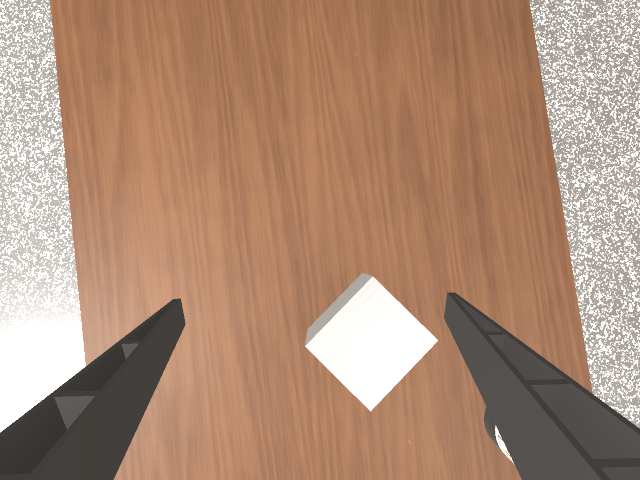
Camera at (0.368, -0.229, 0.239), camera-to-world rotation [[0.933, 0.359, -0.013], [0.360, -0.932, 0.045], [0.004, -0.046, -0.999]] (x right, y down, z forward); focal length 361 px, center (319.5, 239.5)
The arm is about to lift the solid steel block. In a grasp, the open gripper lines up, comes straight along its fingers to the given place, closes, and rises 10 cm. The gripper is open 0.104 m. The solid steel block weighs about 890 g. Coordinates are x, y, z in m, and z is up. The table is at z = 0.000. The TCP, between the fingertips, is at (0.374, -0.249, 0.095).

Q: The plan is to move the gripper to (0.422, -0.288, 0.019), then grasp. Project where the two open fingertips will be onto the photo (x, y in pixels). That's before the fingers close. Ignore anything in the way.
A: (279, 383) and (452, 378)

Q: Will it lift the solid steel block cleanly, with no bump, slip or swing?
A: No.

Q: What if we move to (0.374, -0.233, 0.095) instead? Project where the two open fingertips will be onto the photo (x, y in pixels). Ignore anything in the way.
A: (197, 275) and (458, 269)

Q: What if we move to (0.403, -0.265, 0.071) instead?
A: (248, 360) and (473, 355)
